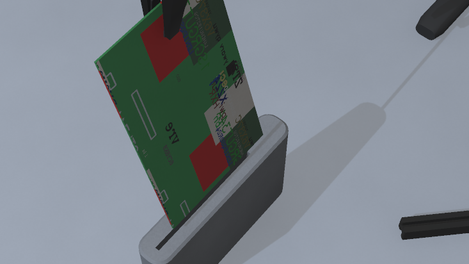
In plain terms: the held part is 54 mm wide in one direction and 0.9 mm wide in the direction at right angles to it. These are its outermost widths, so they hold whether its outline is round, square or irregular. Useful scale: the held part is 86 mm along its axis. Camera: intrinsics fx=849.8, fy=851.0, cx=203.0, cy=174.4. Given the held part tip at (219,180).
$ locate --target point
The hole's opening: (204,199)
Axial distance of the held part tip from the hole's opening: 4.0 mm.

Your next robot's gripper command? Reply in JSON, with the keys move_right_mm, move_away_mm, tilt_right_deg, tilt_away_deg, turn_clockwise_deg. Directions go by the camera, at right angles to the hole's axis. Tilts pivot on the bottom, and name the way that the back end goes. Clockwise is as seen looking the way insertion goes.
{"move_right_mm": -6.2, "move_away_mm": -5.8, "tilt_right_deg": 12, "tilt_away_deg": -11, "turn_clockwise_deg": 0}
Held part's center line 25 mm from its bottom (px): (203,137)
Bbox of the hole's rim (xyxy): [156, 152, 249, 249]
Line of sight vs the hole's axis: 28 degrees
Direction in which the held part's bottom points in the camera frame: [0.25, 0.63, 0.73]
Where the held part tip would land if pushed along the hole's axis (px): (219,185)
